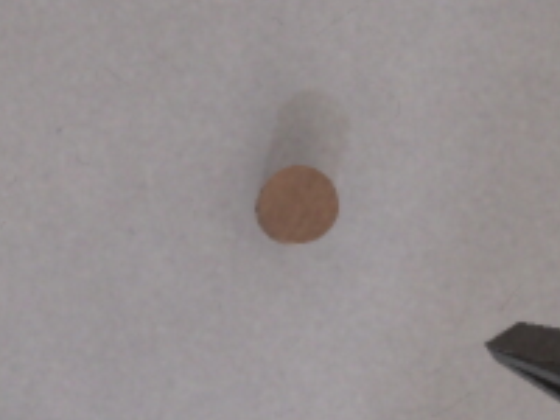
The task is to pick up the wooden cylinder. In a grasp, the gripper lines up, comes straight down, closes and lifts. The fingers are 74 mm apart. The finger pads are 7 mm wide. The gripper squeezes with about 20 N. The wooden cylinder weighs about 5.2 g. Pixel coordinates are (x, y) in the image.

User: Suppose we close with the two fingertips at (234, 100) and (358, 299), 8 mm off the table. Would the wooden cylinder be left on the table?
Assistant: No.
